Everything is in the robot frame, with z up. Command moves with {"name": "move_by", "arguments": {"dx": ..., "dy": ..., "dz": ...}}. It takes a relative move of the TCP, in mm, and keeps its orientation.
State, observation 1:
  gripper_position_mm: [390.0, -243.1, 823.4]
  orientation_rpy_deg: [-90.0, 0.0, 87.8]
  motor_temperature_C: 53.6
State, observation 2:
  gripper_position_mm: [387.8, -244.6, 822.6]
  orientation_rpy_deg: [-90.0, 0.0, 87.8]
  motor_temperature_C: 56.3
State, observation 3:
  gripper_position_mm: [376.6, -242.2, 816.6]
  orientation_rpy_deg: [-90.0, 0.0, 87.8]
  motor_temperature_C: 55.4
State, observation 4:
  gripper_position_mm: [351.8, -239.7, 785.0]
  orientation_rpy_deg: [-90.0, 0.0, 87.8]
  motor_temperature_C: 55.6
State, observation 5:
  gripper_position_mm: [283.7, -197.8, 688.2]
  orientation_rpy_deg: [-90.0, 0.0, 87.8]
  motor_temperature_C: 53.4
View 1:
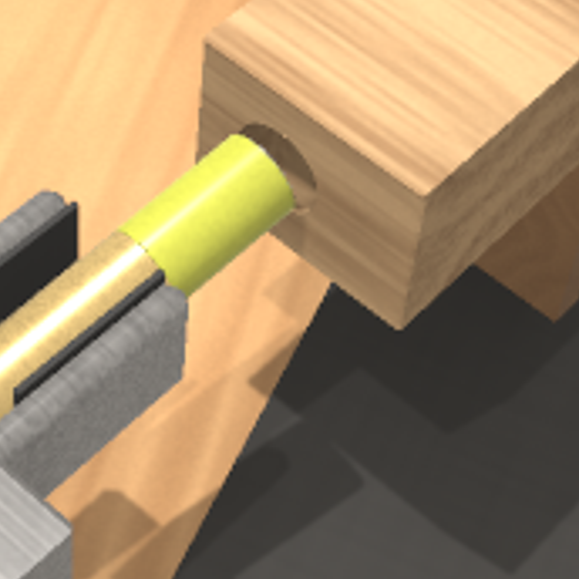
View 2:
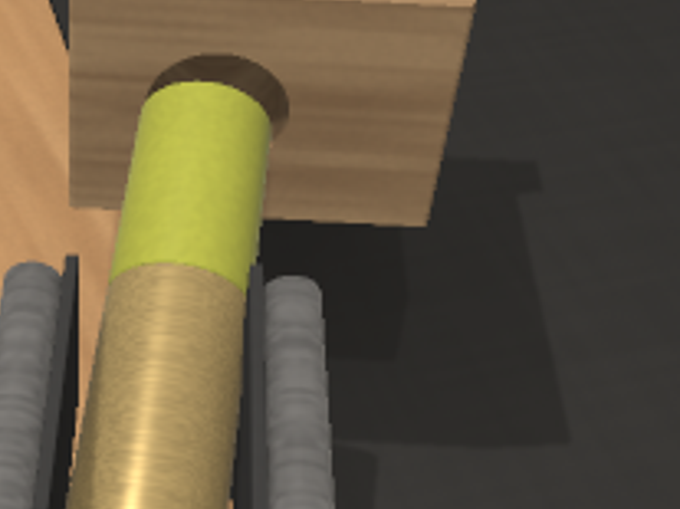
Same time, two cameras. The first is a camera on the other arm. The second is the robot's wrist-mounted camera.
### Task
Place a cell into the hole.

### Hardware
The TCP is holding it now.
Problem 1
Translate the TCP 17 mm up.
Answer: {"name": "move_by", "arguments": {"dx": 0.0, "dy": 0.0, "dz": 17.0}}
